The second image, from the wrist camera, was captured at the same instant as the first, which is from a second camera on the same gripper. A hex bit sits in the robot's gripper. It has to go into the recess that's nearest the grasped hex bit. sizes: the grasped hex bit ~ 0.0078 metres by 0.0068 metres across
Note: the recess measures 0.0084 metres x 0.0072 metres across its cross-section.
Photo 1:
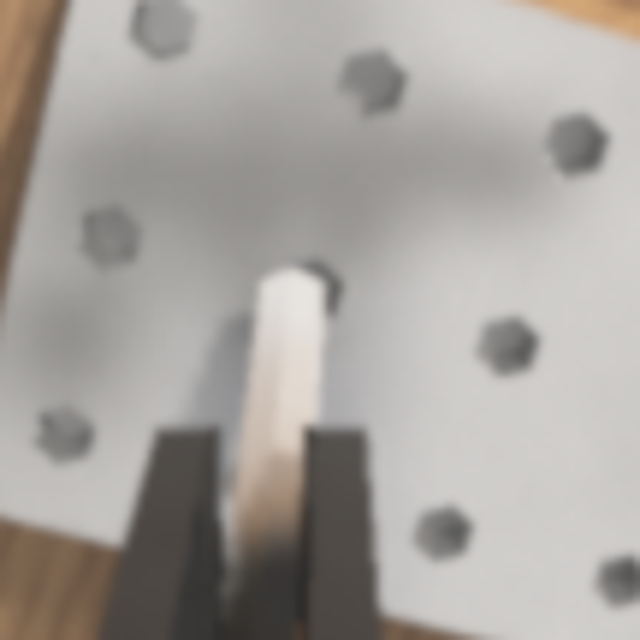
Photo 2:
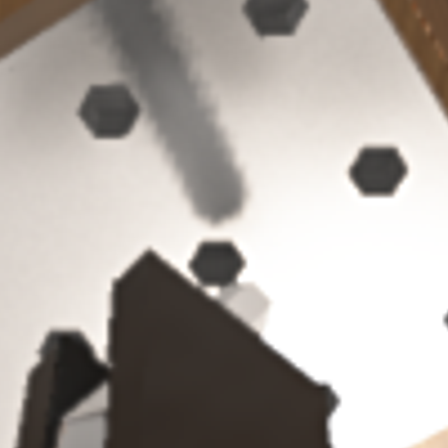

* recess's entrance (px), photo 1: (310, 291)
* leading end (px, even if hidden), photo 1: (293, 293)
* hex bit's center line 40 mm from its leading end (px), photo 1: (266, 564)
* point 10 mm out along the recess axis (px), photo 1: (310, 315)
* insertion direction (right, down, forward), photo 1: [0.00, -0.46, 0.89]
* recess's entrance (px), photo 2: (217, 264)
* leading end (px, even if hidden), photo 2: (246, 308)
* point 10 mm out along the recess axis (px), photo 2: (219, 298)
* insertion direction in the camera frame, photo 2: [0.00, -0.47, 0.88]
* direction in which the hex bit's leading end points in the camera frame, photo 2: [0.24, -0.19, 0.95]
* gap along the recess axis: 11 mm
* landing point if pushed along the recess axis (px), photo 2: (242, 268)
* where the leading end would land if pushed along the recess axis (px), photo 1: (295, 267)
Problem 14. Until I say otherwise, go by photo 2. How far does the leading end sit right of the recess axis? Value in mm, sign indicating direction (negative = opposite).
+3
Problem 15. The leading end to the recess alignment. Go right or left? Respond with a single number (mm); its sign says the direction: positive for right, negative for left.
-3
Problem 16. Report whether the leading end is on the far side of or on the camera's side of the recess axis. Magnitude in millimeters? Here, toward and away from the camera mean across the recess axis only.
far side, 1 mm
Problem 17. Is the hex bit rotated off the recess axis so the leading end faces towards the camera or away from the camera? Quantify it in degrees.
Unclear from this view: somewhere between 3.0 deg towards and 26.0 deg away. I'd look again from closer, or from another side.
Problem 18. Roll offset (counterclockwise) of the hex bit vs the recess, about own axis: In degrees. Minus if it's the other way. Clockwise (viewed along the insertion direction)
+15.9
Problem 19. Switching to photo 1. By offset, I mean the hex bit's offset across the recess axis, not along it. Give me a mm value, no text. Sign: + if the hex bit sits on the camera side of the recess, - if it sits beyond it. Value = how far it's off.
3
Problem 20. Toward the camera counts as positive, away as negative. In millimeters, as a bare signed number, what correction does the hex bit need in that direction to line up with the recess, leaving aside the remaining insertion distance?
-3
